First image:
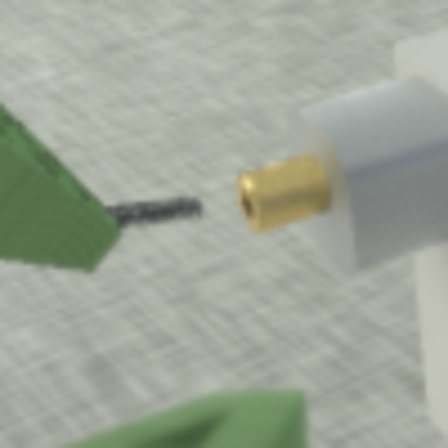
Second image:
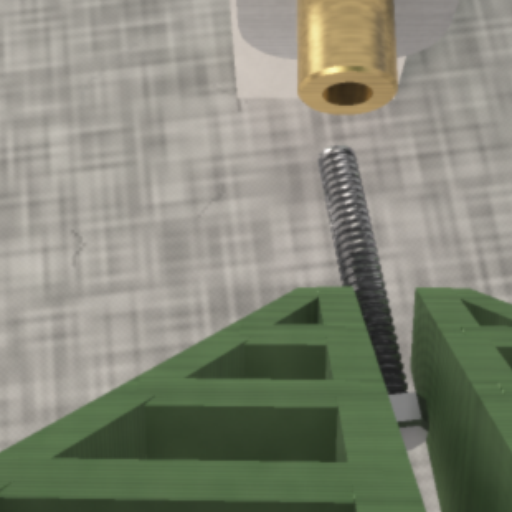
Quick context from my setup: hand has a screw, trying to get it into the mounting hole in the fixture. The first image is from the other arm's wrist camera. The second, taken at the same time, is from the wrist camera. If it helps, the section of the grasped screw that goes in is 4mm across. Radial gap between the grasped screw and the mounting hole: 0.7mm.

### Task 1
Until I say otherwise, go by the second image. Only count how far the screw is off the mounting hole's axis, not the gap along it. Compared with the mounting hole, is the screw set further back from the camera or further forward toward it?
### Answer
Further forward
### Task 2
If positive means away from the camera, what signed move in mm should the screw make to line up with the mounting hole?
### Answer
+1.6 mm
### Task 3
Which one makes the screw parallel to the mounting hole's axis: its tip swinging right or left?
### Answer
right
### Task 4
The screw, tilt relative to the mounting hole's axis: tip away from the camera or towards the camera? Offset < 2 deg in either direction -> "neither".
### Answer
away
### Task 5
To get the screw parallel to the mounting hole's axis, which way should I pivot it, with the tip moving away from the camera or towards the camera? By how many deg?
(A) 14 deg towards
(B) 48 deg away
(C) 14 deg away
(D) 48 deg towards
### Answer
A
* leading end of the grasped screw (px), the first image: (198, 206)
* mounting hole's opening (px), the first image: (247, 204)
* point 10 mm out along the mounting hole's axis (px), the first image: (190, 222)
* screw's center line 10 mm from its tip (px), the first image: (142, 213)
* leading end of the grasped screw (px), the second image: (336, 156)
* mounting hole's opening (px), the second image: (347, 94)
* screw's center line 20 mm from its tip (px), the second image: (373, 332)
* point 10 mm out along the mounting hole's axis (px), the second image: (349, 181)
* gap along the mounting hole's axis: 7.8 mm
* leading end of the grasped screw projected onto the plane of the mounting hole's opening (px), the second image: (334, 87)
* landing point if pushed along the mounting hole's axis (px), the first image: (242, 193)
